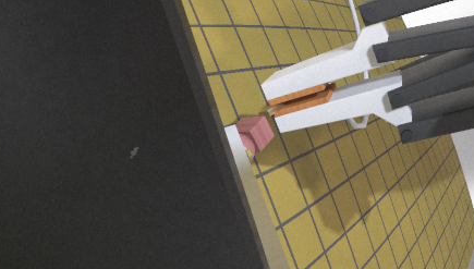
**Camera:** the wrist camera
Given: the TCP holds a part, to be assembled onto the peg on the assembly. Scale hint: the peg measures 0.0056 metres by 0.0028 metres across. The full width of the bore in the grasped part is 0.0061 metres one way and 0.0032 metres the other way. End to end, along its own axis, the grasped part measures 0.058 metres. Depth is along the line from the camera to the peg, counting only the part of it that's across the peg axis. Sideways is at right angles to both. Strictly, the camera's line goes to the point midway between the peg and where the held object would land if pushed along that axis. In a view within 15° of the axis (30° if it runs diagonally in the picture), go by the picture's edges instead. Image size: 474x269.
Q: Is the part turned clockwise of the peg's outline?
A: Yes.
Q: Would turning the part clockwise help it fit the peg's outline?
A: No.
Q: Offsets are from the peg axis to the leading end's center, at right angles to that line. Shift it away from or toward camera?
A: Away
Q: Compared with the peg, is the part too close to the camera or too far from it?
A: Too close
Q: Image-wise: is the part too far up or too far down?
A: Too far down
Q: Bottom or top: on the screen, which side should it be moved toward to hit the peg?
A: top
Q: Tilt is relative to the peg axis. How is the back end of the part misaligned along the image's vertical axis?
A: Tilted down
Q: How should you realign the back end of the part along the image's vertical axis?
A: Tilt it up
